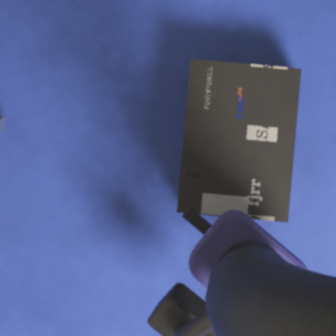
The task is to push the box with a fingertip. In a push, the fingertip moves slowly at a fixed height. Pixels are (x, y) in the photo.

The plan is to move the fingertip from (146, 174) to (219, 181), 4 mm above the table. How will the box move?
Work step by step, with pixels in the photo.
In the photo, it goes mostly right.
The center of mass is at (238, 141).
The push's line passes below the center of mass.
Pushing right, below the center of mass, turns it counterclockwise.
Answer: It slides, and turns counterclockwise by about 30° (seen from above).
